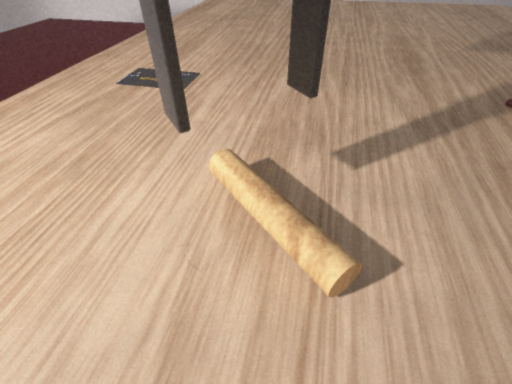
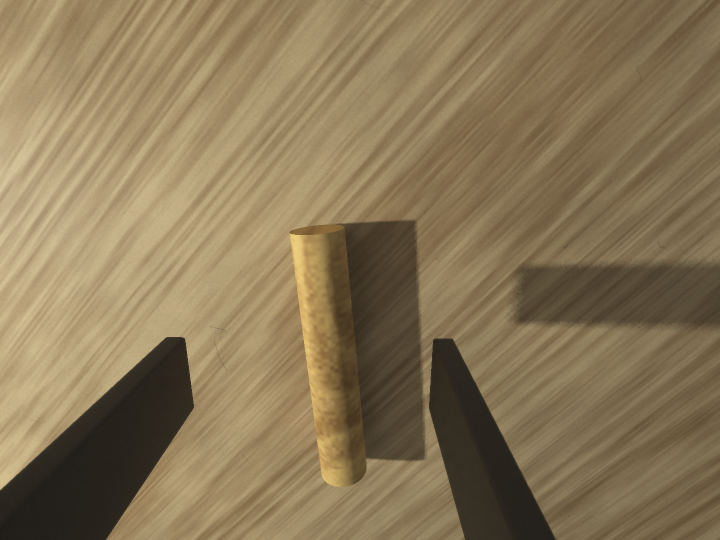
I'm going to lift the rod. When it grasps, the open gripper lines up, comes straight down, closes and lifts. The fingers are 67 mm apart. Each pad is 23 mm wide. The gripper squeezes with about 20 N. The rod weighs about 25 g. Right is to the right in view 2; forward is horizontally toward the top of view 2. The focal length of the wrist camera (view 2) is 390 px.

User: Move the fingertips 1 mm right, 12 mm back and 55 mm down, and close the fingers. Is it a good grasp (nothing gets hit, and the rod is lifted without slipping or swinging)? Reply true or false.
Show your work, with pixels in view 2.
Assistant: Open fingertips: [250, 329] and [407, 330]
Their height above the table: 10 mm
Way in: clear.
The fingers overlap it by 12 mm from their tips.
Width at the pads: 22 mm
Once gripped, the pads press on it about 5° from head-on.
Weight: about 25 g
Center of mass: [331, 360], 14 mm horizontally from the middle of where it's gripped
The pads can hold that.
Answer: true

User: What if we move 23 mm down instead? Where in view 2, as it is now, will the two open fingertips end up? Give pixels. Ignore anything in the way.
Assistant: [219, 336] and [418, 337]

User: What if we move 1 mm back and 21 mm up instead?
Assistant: [154, 424] and [445, 425]

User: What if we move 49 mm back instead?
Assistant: [210, 511] and [422, 511]

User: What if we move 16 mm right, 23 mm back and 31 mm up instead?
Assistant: [217, 537] and [521, 539]

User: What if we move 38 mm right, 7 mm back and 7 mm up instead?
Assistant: [325, 407] and [574, 408]

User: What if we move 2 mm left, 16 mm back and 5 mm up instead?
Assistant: [184, 433] and [423, 434]

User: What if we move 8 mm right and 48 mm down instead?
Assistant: [260, 309] and [428, 309]

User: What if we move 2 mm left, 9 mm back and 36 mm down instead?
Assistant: [229, 344] and [407, 344]
